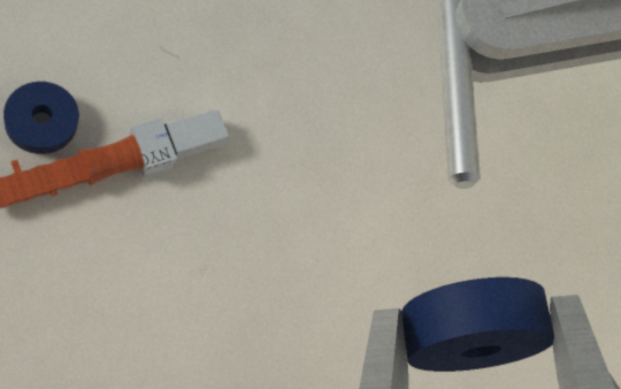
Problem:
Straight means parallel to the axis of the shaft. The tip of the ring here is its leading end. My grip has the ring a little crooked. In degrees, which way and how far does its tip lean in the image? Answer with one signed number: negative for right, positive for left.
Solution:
5.9°

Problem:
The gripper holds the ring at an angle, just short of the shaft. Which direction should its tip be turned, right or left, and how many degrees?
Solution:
Right, 5.9 degrees

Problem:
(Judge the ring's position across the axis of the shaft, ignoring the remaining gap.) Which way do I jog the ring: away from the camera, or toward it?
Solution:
away

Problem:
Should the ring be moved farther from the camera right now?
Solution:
Yes

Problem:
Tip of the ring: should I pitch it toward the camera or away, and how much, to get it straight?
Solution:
Toward, 2.1°
